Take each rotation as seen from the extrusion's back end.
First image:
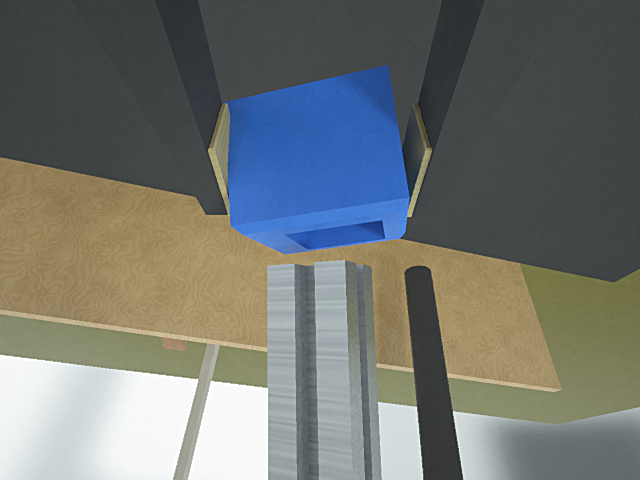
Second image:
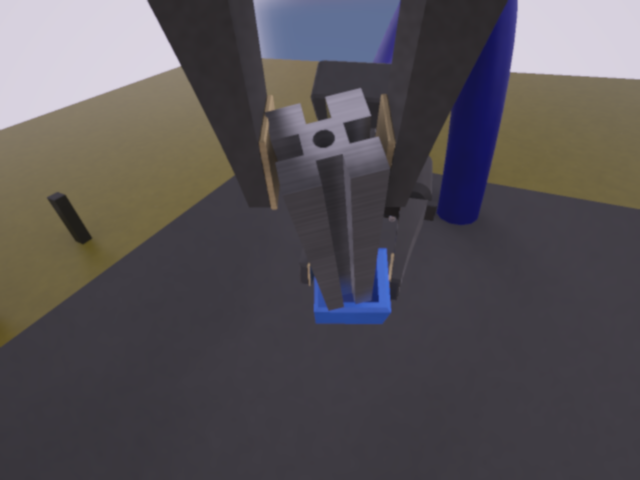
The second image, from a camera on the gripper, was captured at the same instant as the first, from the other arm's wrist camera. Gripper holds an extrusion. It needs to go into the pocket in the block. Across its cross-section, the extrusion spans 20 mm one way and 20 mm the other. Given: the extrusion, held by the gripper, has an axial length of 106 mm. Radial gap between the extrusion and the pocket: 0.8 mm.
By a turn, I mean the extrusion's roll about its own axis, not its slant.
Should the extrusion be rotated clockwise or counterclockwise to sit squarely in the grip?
Clockwise
